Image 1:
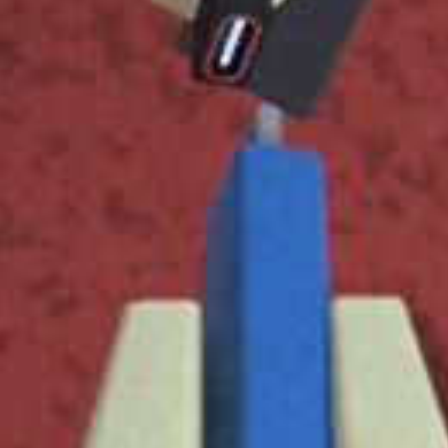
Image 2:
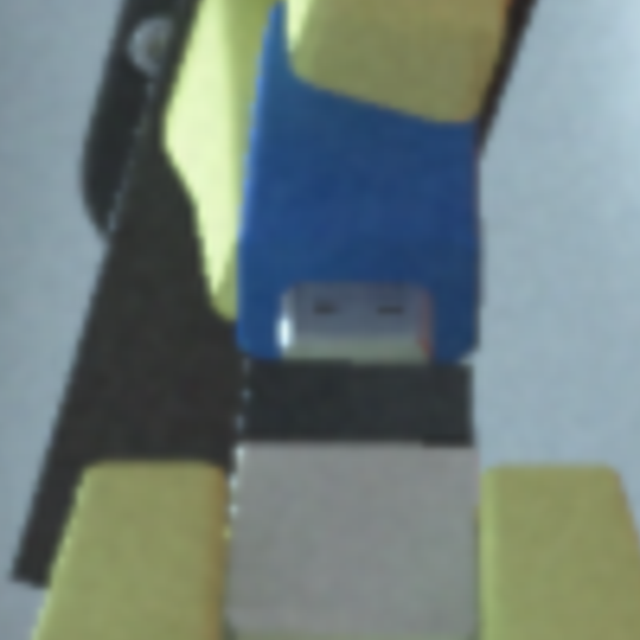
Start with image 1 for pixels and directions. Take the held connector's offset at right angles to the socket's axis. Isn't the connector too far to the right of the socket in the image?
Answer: Yes

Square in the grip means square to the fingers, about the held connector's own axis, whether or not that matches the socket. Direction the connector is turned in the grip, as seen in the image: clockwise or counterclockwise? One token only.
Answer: clockwise
